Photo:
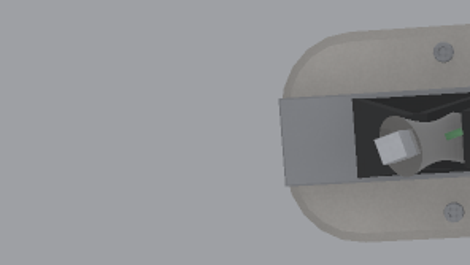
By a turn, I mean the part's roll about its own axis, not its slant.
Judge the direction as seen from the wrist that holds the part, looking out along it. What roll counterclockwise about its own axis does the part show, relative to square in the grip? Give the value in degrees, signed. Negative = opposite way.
-17

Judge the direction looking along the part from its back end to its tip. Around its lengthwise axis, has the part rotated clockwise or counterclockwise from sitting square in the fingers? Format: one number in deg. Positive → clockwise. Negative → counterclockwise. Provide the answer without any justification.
17

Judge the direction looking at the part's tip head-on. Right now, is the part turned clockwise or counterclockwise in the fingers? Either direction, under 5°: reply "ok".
counterclockwise
